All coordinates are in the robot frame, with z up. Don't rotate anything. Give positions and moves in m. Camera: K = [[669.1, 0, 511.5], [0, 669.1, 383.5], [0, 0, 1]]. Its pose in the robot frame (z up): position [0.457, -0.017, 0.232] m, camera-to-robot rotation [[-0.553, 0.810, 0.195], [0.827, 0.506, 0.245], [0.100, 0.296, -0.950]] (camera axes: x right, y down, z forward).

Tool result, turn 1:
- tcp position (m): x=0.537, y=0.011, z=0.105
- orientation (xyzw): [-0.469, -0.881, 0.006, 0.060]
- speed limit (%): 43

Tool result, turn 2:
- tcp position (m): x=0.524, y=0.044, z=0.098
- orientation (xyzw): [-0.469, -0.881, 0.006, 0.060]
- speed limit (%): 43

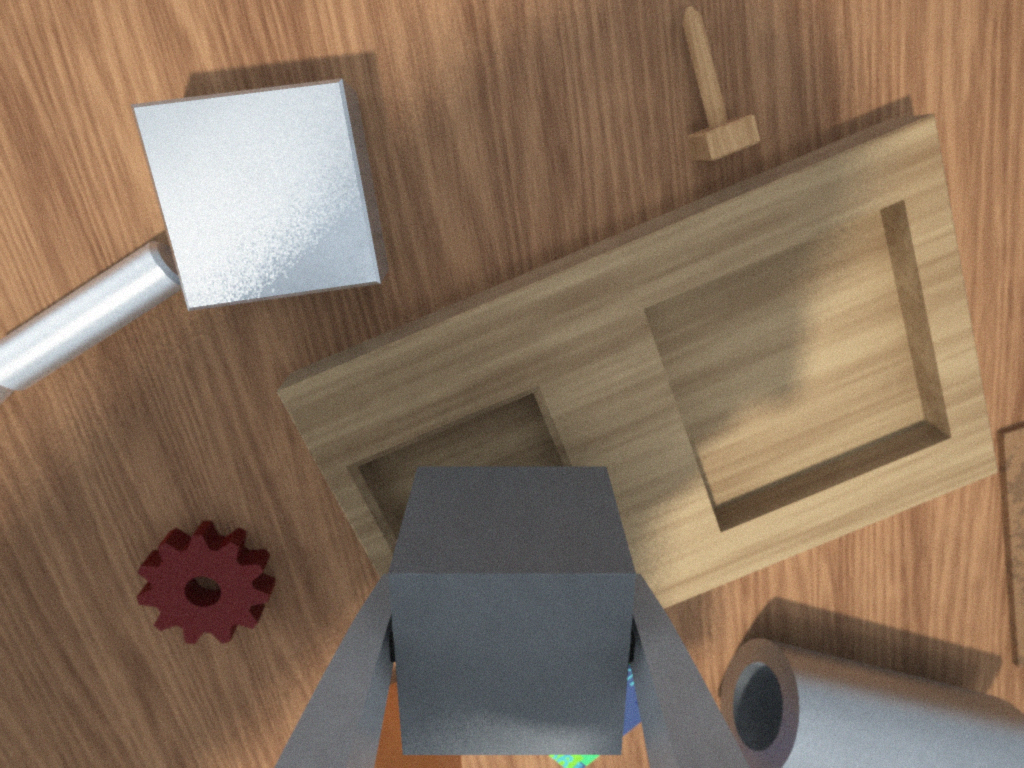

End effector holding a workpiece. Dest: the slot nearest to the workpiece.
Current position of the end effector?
x=0.524, y=0.044, z=0.098
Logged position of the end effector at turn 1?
x=0.537, y=0.011, z=0.105
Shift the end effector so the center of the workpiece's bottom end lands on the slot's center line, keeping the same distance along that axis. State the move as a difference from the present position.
x=0.000, y=-0.008, z=0.000
